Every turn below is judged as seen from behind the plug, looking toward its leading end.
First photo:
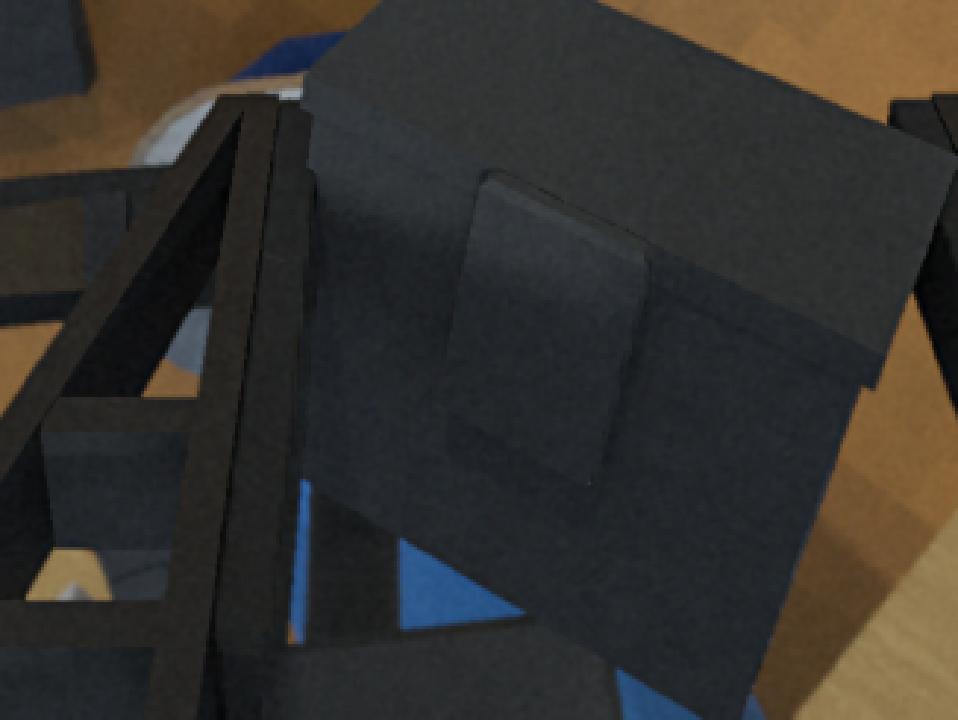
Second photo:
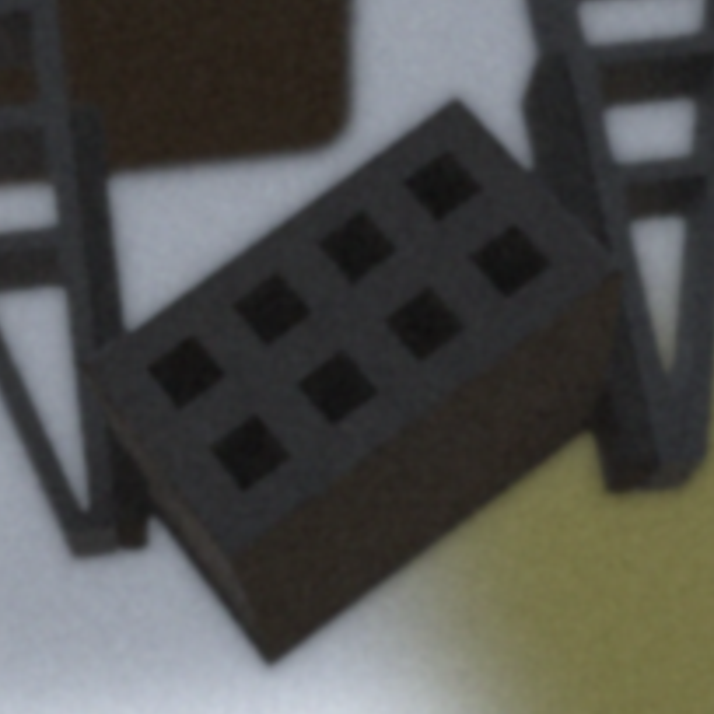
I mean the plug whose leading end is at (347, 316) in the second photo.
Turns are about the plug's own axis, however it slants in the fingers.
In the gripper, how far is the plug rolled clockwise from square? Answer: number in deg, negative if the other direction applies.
+28

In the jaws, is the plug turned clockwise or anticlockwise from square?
clockwise

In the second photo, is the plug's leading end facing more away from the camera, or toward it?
toward
